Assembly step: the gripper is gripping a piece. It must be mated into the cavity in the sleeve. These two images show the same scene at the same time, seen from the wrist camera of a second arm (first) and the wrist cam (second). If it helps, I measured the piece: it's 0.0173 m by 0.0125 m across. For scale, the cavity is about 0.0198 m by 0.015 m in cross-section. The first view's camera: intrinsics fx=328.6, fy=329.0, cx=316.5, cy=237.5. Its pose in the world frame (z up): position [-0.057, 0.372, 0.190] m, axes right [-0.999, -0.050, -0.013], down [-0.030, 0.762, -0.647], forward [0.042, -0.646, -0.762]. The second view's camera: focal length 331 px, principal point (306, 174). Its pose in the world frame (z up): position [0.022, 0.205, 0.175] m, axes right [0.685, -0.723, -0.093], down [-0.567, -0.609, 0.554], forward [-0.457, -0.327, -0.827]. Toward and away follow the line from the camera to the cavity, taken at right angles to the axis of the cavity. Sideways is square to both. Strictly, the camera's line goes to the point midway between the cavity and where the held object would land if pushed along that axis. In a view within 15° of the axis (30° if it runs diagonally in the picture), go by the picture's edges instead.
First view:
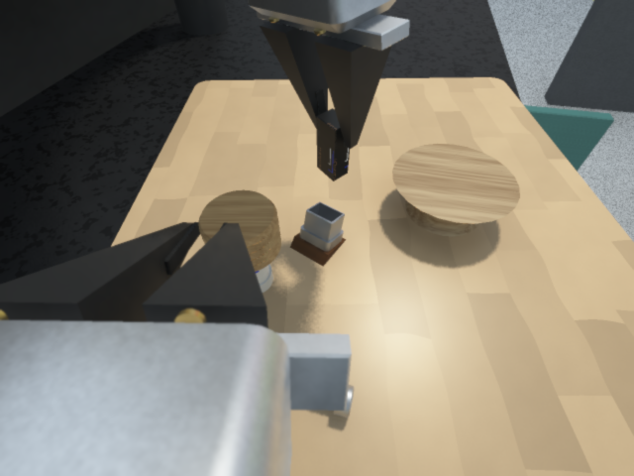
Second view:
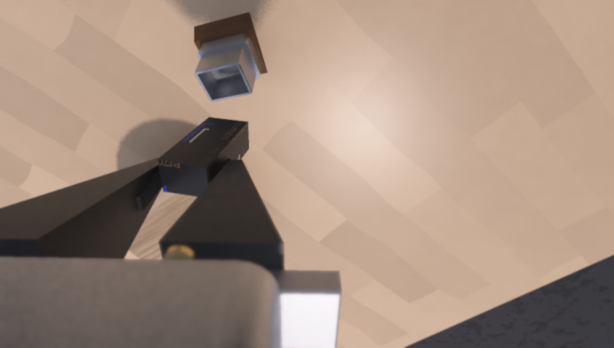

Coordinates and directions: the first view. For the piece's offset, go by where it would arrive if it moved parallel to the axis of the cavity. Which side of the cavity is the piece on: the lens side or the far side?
the far side

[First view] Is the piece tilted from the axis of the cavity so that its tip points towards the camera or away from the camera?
Away

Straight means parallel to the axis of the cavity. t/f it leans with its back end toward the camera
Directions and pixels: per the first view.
true

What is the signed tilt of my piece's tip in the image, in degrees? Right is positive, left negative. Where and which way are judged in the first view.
6°

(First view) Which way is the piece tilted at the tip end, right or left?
Right

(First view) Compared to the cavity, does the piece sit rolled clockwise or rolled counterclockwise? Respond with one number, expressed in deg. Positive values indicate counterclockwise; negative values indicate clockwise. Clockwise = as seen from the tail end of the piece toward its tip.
-16

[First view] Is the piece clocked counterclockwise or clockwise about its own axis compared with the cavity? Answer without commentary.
Clockwise
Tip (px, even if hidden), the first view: (332, 170)
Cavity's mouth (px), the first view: (325, 211)
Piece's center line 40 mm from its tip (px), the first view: (334, 119)
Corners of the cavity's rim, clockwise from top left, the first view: (308, 210), (320, 202), (342, 213), (331, 222)
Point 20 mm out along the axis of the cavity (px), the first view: (330, 186)
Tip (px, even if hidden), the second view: (229, 132)
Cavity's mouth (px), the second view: (223, 83)
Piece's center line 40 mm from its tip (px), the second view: (184, 179)
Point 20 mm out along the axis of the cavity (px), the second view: (215, 110)
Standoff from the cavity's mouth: 28 mm
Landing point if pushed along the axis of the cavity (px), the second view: (239, 94)
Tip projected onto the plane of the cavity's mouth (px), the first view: (325, 205)

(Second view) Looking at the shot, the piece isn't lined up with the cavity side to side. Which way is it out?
Right
